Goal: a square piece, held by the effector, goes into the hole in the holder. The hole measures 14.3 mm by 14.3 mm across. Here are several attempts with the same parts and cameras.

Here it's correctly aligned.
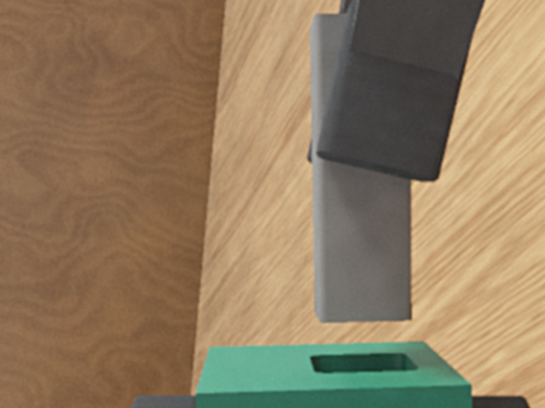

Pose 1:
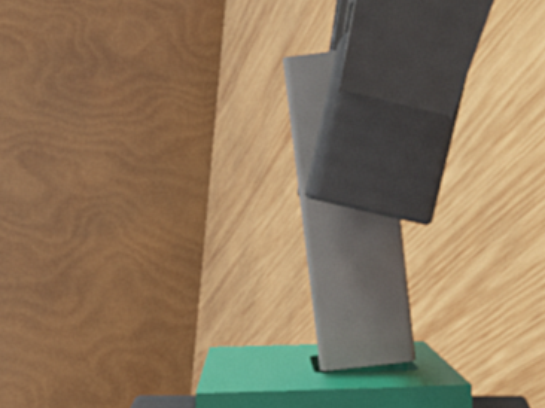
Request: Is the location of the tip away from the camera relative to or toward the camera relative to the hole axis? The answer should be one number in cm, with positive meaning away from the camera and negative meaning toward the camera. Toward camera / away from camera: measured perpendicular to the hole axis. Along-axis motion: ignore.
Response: -0.44
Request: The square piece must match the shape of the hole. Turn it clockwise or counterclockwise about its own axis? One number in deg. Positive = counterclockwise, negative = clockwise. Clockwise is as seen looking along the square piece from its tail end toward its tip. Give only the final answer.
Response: 6
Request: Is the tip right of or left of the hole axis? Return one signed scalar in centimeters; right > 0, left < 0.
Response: 0.08
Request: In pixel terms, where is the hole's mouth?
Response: x=362, y=362

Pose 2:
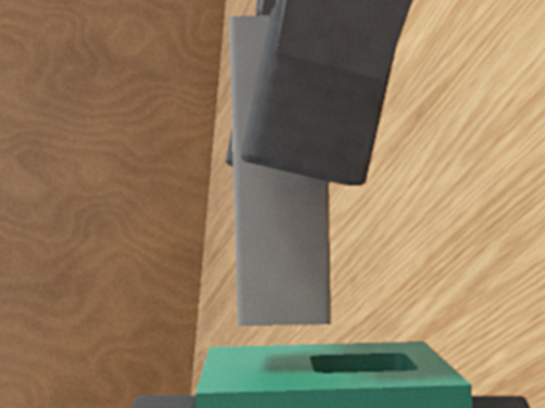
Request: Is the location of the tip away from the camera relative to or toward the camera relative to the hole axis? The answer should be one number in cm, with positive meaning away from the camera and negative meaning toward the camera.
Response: -0.08
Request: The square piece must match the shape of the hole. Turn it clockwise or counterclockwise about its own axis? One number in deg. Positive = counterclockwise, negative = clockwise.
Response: 4
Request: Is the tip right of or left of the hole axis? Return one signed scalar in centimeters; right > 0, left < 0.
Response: -1.06
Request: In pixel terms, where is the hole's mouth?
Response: x=362, y=362

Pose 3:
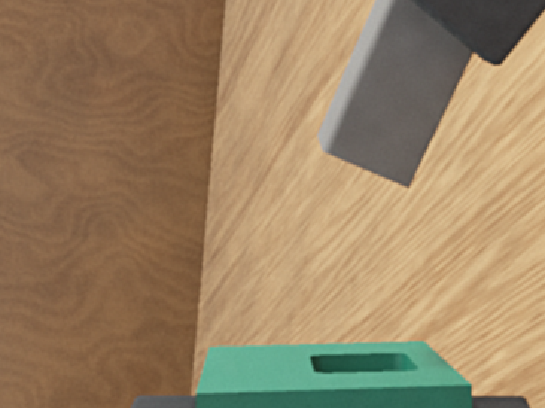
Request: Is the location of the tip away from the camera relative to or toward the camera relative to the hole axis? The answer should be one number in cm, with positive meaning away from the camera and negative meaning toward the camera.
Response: -0.19
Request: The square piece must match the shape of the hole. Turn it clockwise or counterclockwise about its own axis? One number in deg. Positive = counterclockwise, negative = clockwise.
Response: -2
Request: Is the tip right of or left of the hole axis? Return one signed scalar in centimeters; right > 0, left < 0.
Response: 0.03
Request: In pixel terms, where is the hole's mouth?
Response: x=362, y=362

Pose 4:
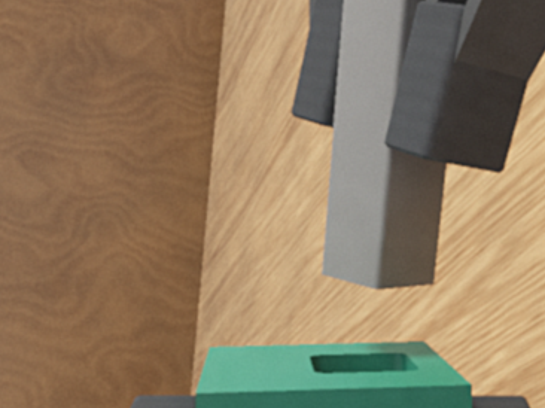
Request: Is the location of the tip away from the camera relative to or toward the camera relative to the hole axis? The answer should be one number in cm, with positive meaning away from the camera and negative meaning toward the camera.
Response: 1.00
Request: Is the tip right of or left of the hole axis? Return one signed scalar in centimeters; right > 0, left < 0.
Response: 0.24
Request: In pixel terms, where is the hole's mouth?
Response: x=362, y=362

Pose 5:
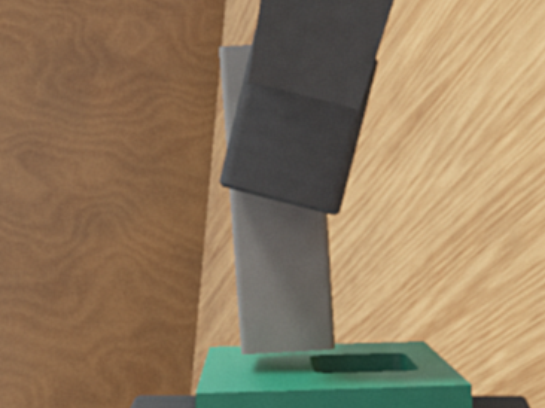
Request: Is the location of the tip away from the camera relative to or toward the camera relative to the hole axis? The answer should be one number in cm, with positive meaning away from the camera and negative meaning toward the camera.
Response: -0.09
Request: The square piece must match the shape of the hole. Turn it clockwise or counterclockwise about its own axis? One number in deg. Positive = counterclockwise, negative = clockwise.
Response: 5
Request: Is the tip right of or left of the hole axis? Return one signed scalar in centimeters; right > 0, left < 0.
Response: -1.01
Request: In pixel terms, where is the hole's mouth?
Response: x=362, y=362

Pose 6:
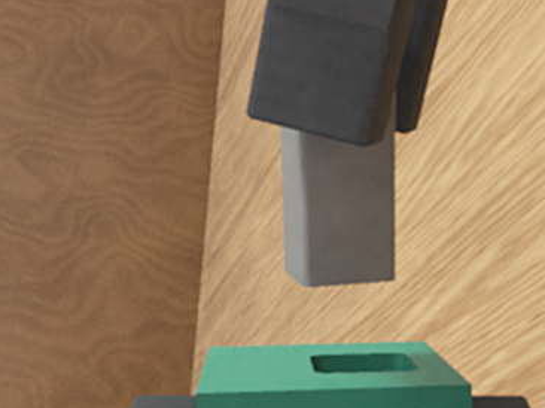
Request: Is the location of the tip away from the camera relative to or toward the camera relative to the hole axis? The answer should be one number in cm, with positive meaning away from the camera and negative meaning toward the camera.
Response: -0.32
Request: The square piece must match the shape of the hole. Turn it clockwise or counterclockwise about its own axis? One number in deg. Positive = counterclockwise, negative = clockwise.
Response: -11
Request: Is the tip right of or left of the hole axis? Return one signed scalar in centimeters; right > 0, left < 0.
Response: -0.31
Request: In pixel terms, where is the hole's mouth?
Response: x=362, y=362

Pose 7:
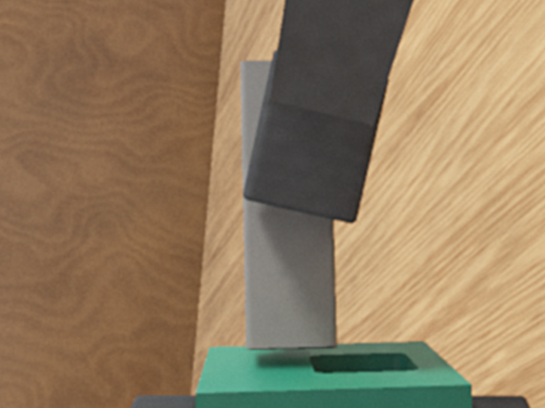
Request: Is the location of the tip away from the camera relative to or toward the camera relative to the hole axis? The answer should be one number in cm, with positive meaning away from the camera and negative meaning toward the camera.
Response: 0.21
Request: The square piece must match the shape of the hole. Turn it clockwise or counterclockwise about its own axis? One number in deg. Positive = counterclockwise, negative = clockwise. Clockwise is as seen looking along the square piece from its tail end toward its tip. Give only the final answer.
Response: 5
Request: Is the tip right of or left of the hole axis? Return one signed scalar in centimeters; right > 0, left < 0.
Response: -0.97
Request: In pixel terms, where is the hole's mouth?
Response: x=362, y=362
